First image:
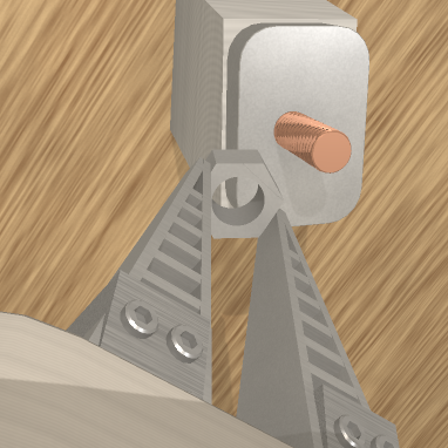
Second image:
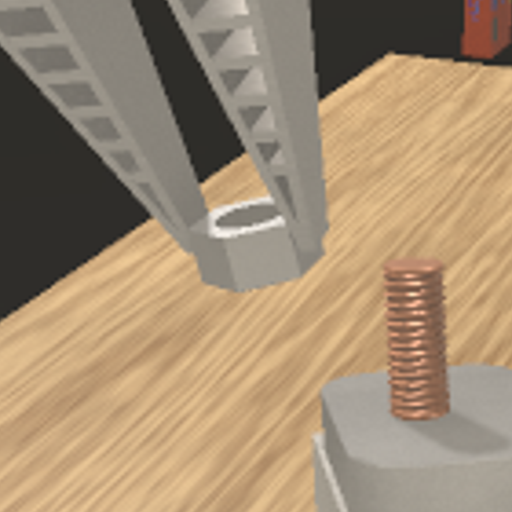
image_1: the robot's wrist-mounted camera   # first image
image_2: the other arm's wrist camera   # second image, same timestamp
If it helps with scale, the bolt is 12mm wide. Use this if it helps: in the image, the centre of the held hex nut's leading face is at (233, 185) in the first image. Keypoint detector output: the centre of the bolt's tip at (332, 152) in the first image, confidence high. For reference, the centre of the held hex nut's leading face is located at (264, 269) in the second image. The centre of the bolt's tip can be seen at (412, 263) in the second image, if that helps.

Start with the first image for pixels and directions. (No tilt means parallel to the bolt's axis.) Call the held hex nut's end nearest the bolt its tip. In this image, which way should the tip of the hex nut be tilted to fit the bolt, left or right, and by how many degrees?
Left, 10 degrees

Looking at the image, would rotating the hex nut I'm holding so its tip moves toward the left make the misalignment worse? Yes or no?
No

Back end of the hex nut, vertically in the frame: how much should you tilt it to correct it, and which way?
6°, up

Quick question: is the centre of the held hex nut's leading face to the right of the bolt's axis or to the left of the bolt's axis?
Left

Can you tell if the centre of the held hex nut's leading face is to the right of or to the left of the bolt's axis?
Left

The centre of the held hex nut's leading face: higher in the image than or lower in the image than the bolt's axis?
Lower

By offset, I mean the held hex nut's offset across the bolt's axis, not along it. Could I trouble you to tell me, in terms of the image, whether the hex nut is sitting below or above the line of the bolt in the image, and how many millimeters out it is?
Below, 5.7 mm
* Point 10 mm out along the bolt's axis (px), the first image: (349, 161)
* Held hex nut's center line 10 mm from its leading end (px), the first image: (238, 201)
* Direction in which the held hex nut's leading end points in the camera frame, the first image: [-0.14, -0.33, 0.93]
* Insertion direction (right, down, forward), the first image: [-0.31, -0.22, 0.92]
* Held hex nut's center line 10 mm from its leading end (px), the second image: (250, 216)
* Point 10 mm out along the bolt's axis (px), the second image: (410, 209)
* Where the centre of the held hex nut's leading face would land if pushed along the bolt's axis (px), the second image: (265, 280)
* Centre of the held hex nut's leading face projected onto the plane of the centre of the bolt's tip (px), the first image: (230, 182)

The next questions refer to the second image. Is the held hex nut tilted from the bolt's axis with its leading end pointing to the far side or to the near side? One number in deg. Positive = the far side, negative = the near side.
7
